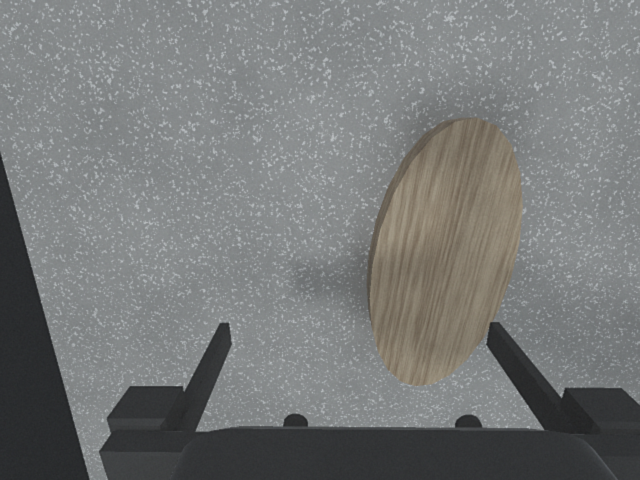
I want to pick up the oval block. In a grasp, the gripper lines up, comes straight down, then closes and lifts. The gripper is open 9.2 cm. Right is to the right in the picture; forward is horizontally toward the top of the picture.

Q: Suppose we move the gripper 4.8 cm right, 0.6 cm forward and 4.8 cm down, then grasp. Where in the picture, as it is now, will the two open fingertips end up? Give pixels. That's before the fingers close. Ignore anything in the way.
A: [353, 265] and [546, 264]

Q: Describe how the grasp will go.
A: The fingers miss it, and close on air.

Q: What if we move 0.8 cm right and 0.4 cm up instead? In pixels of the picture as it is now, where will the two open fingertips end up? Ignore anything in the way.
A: [251, 339] and [515, 339]

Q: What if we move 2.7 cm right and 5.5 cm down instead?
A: [311, 269] and [493, 268]

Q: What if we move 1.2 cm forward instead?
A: [228, 302] and [492, 302]

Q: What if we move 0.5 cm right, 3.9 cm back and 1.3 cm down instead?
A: [257, 390] and [469, 391]

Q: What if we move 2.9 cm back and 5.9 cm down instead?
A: [264, 313] and [431, 313]
